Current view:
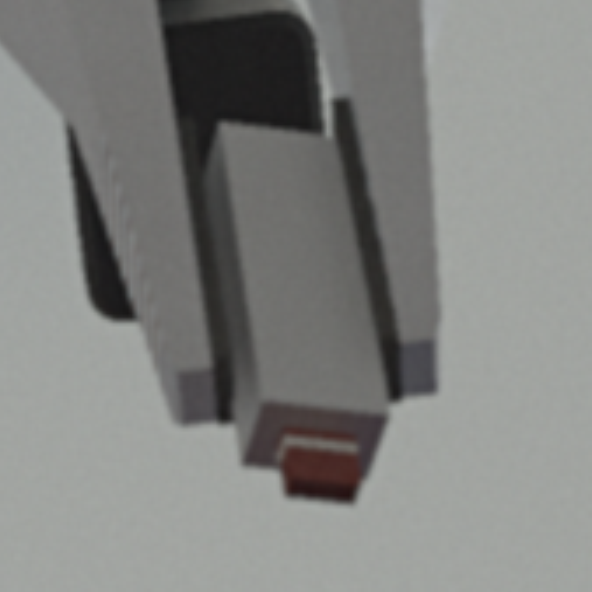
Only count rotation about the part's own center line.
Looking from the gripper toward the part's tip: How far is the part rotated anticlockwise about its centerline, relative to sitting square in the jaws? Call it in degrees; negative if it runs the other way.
18

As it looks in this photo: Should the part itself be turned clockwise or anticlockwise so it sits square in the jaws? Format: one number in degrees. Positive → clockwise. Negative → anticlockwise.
-18

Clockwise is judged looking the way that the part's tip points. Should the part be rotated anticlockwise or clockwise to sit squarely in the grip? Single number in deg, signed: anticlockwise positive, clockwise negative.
-18
